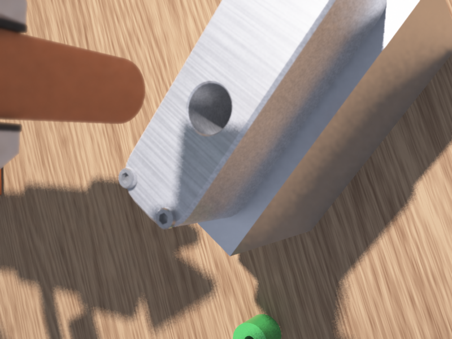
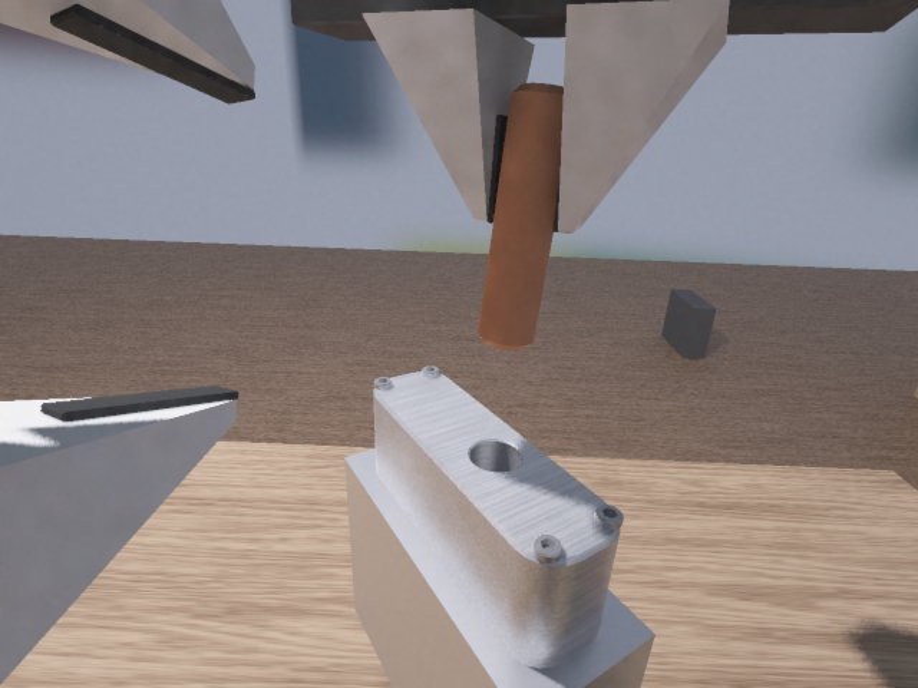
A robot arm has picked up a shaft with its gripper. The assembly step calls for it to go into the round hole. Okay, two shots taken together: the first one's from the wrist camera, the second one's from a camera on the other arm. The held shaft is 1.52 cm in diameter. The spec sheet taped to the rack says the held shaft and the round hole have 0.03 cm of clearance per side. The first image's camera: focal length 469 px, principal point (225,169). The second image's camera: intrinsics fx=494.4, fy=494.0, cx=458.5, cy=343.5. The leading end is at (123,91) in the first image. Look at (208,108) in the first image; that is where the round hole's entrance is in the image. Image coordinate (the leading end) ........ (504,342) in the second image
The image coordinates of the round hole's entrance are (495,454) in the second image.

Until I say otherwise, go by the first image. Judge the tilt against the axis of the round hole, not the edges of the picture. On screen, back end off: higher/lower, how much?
Lower, 2°
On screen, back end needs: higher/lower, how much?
Higher, 2°
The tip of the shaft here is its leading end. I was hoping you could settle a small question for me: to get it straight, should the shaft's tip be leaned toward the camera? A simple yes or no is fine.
Yes
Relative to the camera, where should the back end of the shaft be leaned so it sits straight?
Away from the camera
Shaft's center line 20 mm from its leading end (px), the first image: (59,83)
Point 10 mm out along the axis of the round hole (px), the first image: (189,104)
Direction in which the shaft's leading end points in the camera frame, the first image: [0.44, -0.06, 0.90]
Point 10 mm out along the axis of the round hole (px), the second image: (497,426)
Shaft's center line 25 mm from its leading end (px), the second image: (519,251)
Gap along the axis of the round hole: 3.7 cm
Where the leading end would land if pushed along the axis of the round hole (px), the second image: (496,455)
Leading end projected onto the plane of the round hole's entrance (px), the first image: (208,109)
